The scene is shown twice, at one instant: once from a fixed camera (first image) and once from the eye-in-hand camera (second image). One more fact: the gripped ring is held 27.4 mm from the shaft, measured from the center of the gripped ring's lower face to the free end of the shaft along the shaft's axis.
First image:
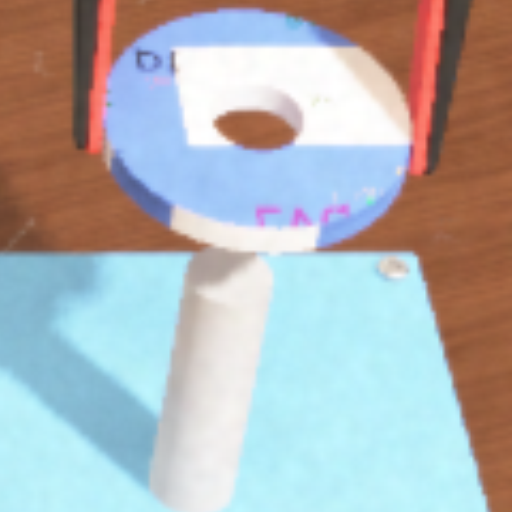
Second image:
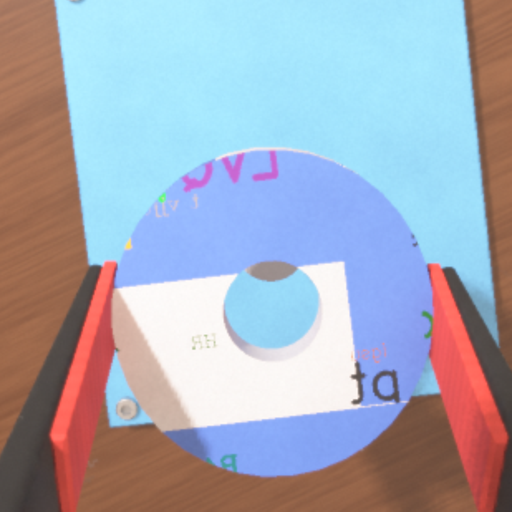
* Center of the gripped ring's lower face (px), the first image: (253, 141)
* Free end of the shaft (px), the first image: (229, 275)
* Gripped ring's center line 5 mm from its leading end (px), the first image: (257, 118)
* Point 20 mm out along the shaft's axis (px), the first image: (246, 179)
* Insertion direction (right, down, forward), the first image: [-0.11, 0.77, 0.63]
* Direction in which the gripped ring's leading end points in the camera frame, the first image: [-0.09, 0.71, 0.70]
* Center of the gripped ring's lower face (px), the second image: (271, 300)
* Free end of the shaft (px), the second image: (270, 245)
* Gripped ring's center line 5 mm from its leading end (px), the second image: (272, 310)
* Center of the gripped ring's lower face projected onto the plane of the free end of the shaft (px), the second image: (270, 246)
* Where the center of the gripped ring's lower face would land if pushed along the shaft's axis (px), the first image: (229, 274)

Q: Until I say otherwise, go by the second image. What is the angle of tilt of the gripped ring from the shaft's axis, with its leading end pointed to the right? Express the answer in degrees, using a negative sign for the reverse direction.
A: -1

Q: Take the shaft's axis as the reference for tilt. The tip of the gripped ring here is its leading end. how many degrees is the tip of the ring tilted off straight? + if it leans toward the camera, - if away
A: -5°

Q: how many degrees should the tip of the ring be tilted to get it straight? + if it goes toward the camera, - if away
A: +5°
